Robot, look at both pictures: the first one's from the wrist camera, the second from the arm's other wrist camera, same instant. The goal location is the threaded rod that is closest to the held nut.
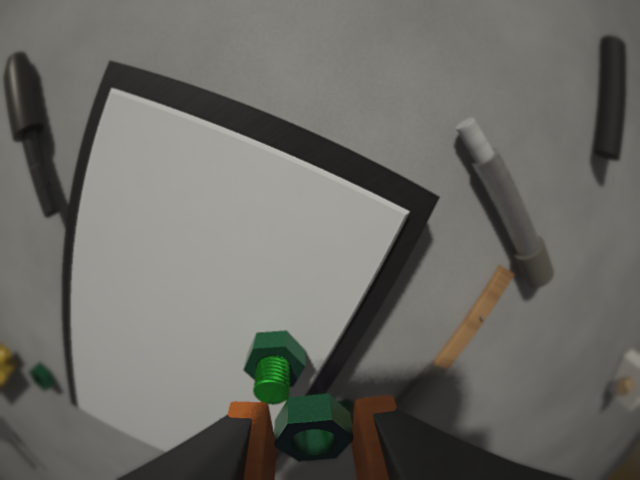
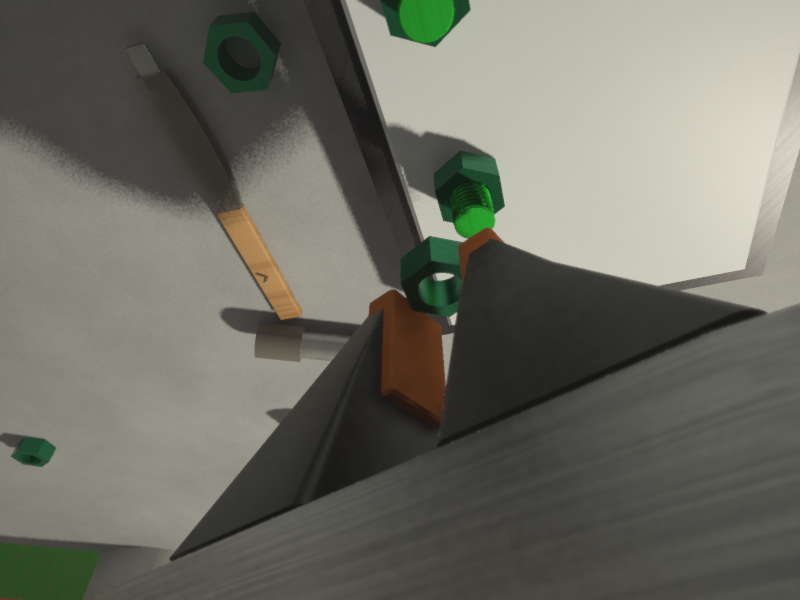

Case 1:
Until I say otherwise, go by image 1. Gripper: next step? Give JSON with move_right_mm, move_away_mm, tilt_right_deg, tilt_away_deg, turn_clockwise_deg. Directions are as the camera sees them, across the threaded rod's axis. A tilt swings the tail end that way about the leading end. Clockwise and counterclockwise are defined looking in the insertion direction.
{"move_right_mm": -8.4, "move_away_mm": -0.1, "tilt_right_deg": 0, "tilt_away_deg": 1, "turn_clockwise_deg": 0}
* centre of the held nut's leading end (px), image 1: (312, 416)
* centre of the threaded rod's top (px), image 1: (271, 393)
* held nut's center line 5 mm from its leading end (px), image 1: (313, 435)
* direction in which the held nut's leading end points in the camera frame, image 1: [-0.06, -0.27, 0.96]
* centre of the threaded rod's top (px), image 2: (474, 223)
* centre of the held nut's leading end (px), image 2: (438, 264)
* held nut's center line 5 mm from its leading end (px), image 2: (440, 283)
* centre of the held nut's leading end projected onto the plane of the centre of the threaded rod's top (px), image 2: (437, 244)
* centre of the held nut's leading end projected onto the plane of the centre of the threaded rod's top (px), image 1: (311, 395)
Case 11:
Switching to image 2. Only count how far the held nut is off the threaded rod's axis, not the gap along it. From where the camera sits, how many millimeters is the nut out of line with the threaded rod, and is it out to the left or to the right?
8 mm, to the left
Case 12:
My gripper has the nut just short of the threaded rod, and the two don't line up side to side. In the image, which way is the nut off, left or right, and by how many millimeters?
Left, 8 mm
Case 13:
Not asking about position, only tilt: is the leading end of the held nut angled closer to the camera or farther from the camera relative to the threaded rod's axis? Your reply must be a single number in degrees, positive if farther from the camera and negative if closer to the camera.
-1
